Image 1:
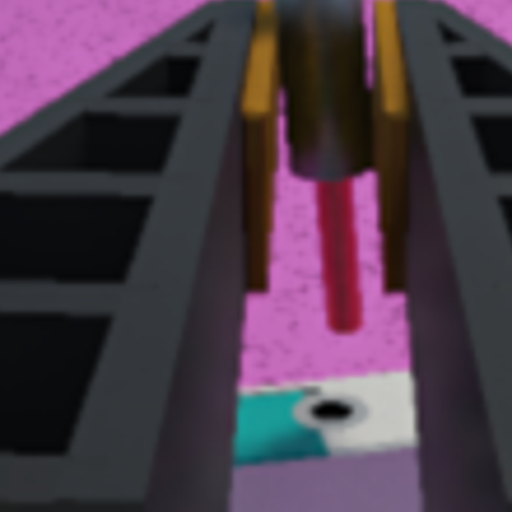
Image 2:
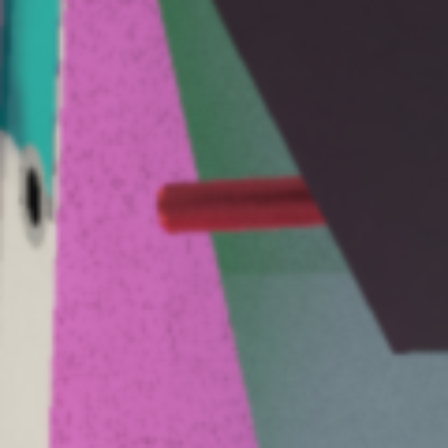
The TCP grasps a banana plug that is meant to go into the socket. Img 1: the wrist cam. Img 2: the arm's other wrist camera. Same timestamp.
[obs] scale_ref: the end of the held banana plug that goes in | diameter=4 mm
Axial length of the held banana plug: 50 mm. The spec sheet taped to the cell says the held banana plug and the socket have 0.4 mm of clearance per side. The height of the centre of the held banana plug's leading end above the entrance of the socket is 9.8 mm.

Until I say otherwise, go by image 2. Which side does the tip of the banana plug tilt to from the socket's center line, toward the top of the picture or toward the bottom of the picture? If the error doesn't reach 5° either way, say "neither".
neither
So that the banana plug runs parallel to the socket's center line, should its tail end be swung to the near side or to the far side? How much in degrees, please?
near side, 5°
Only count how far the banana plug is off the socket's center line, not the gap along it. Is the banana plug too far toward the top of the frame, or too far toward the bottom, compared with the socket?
Too far toward the bottom
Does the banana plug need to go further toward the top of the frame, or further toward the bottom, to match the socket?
Further toward the top
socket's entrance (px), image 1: (331, 411)
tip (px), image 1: (345, 330)
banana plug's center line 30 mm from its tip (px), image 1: (322, 52)
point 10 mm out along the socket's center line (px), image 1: (331, 328)
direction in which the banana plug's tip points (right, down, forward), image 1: [0.08, 0.99, 0.13]
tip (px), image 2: (159, 209)
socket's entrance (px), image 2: (33, 196)
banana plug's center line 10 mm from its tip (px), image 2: (289, 202)
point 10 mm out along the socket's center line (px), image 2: (162, 194)
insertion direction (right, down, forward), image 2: [-1.00, 0.02, -0.01]
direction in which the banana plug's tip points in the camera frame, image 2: [-0.99, 0.07, -0.10]
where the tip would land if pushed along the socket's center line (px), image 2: (31, 211)
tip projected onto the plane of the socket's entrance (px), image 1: (345, 411)
